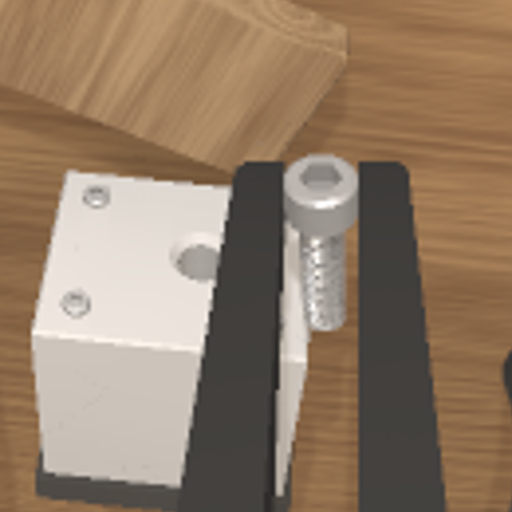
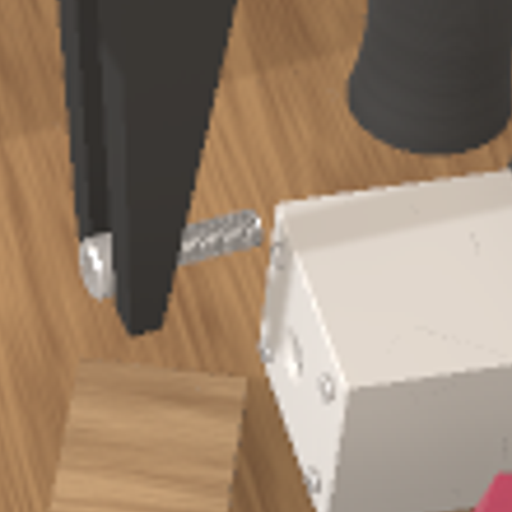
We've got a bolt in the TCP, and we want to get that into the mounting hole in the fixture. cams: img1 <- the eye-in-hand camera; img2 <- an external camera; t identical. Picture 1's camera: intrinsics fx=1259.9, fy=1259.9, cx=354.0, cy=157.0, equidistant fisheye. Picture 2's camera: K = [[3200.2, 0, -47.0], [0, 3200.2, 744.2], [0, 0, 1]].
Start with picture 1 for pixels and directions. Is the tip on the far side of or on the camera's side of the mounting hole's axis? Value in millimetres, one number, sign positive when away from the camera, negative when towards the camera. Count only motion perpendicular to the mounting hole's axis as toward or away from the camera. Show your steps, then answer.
Picture 1: tip at (324, 316), mounting hole at (201, 256)
Picture 2: tip at (255, 226), mounting hole at (293, 357)
Let g be the gap along the axis, d the offset away from picture 1's camera, and s the offset to the right in picture 1
s ≈ 18.3 mm
In picture 1 it looks -6.9 mm out along the axis: 0.66 g + 0.75 d - 0.06 s = -6.9
In picture 2 it looks 2.9 mm out along the axis: 0.97 g + 0.19 d + 0.15 s = 2.9
Solving: g = 2.0 mm, d = -9.5 mm
Answer: -9.5
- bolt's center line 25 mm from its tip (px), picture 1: (320, 189)
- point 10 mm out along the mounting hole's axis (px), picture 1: (205, 209)
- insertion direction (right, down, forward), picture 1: [-0.14, 0.71, 0.69]
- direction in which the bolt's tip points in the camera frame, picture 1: [0.00, 0.72, 0.69]
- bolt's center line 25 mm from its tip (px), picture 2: (101, 267)
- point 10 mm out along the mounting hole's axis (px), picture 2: (229, 367)
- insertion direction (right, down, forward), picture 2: [0.98, -0.16, 0.13]
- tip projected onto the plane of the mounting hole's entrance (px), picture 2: (268, 225)
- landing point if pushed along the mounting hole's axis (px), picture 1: (322, 325)
